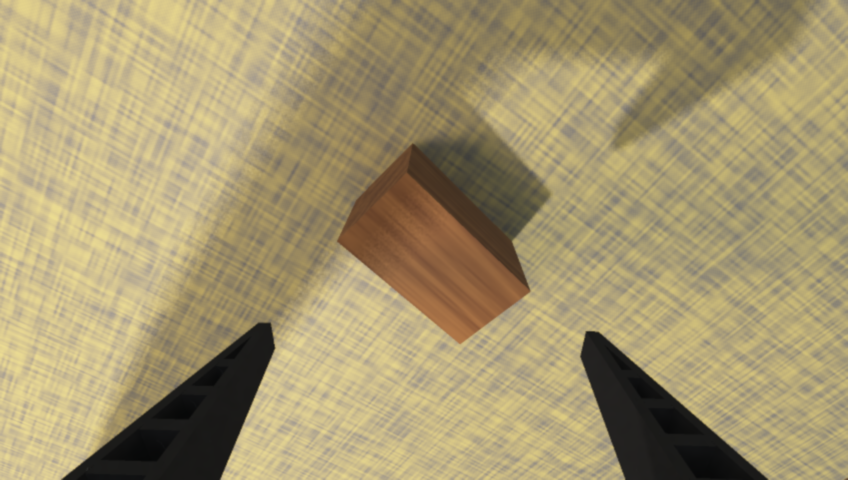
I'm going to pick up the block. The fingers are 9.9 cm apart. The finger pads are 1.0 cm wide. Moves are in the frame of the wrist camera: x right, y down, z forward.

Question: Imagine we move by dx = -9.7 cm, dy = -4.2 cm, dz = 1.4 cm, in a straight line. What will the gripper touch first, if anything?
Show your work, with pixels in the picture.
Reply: Path of the gripper's tip: (427, 339) to (152, 211)
Height above the table: 8.4 cm to 5.5 cm
Nothing is in the way.
Answer: Nothing
